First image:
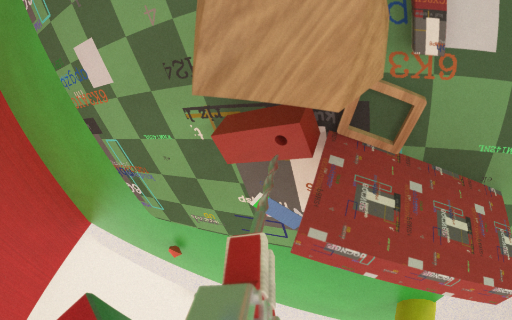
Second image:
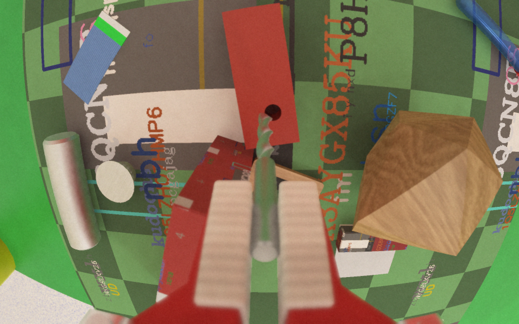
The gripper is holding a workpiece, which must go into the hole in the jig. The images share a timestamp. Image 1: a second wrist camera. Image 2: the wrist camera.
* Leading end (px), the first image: [276, 157]
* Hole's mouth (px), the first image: [281, 140]
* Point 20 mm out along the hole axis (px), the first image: [270, 162]
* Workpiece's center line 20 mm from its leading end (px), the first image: [269, 182]
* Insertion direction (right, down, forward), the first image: [0.36, -0.67, 0.65]
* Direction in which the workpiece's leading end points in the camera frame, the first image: [0.22, -0.67, 0.71]
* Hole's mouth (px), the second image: [272, 112]
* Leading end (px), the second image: [265, 117]
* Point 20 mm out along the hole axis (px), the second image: [274, 121]
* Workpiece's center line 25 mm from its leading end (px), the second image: [265, 141]
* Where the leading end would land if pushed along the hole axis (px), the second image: [265, 112]
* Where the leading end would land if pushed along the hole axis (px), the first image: [282, 145]

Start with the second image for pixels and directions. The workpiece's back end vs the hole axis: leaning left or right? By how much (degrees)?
0.3 deg right

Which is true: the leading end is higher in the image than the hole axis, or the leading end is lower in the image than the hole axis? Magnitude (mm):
0.1 mm higher

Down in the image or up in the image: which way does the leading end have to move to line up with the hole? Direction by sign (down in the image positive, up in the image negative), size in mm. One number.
0.1

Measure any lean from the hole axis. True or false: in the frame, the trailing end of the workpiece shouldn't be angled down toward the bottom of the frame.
True

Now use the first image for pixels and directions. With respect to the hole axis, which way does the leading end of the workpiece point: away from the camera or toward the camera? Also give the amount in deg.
4.7 deg away

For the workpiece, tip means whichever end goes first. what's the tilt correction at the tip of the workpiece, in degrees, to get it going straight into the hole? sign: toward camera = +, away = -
+4.7°
